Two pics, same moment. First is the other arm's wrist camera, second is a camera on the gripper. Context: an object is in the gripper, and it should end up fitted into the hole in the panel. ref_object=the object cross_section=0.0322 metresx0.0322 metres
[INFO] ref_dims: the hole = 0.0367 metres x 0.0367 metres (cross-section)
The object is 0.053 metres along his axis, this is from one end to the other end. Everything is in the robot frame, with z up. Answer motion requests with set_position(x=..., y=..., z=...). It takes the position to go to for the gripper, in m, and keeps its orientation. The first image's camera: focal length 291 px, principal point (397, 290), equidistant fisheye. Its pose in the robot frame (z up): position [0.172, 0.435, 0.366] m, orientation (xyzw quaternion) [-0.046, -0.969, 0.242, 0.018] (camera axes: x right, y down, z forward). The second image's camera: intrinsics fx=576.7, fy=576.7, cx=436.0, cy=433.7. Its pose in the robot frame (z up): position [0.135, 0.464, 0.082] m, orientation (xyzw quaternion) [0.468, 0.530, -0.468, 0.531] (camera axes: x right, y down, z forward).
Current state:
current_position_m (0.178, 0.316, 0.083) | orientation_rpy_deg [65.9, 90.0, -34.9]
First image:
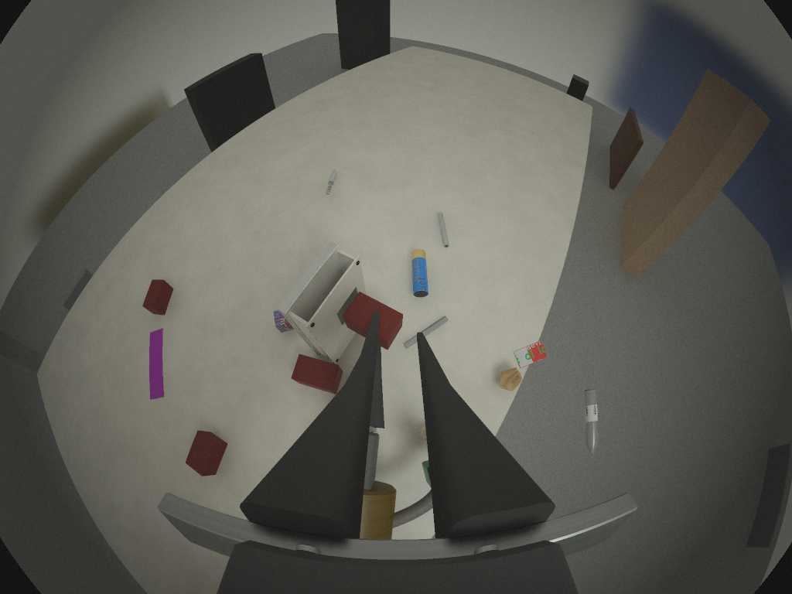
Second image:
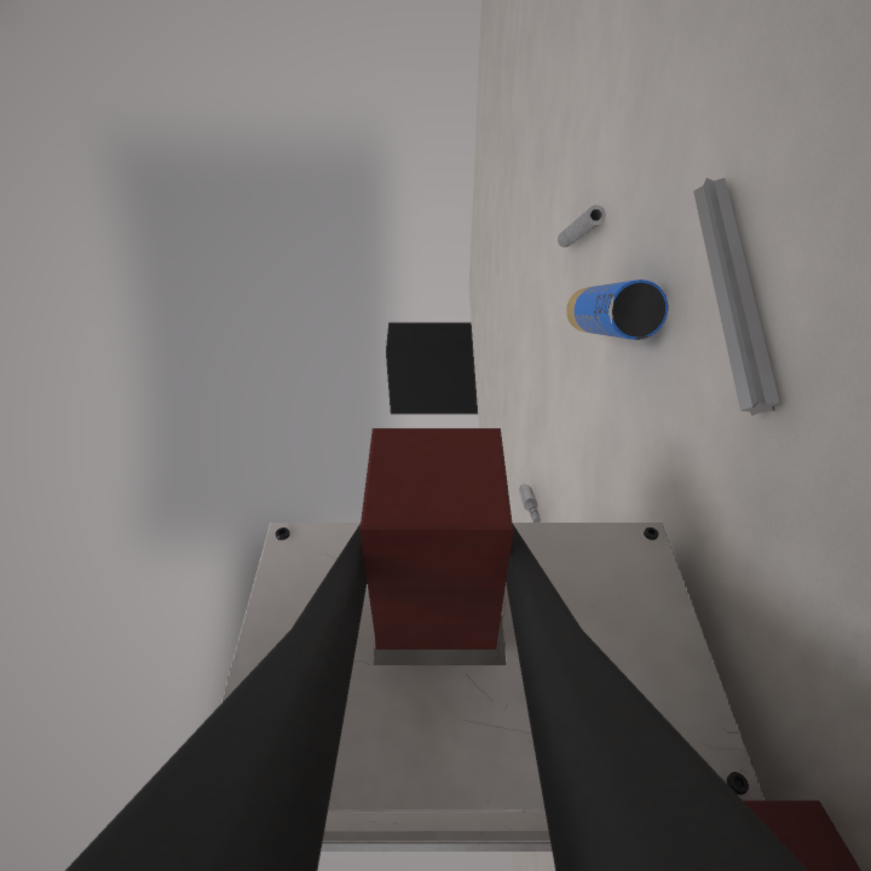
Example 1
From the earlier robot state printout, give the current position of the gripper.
(0.178, 0.316, 0.083)

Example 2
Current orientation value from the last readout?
[65.9, 90.0, -34.9]
